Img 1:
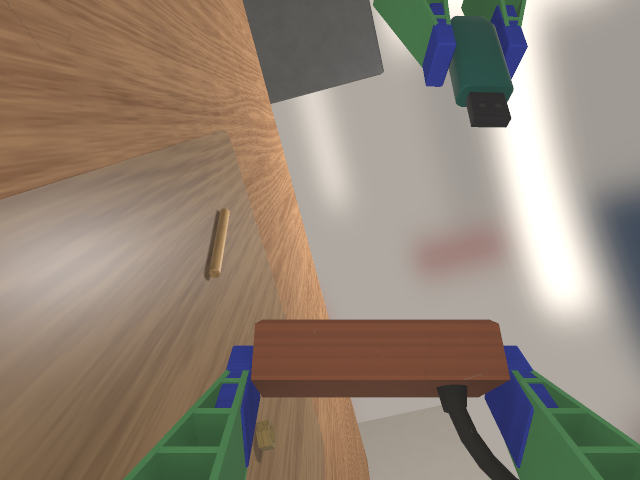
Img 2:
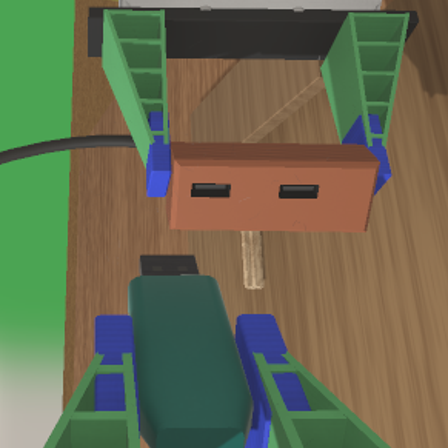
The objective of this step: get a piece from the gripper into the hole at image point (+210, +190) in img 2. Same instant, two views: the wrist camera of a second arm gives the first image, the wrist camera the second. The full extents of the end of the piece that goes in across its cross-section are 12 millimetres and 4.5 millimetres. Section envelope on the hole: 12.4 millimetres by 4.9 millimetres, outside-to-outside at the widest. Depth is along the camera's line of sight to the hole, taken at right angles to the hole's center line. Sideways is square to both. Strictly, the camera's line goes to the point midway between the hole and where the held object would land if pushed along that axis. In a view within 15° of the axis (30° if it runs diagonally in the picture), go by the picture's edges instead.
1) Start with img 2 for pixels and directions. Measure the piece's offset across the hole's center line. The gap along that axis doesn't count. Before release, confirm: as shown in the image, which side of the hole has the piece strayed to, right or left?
Left
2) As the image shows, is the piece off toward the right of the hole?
No
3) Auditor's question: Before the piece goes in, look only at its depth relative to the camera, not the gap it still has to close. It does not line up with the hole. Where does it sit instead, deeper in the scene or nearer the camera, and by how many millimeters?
Nearer the camera, 20 mm
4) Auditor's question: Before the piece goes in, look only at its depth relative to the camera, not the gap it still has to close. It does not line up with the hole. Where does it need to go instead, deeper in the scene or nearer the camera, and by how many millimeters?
Deeper in the scene, 20 mm
